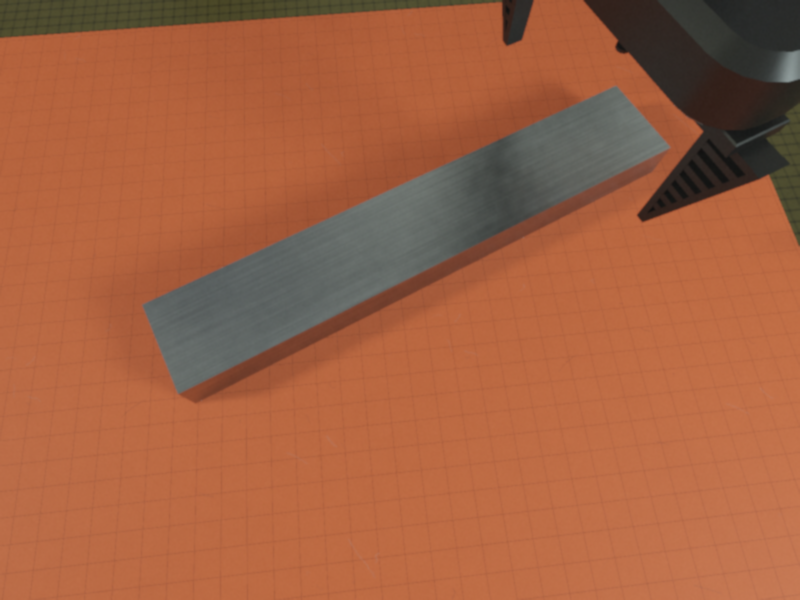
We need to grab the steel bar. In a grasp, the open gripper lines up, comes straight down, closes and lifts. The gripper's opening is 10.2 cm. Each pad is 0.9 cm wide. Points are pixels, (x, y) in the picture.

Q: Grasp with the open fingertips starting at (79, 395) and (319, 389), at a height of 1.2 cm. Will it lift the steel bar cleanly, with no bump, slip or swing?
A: No.
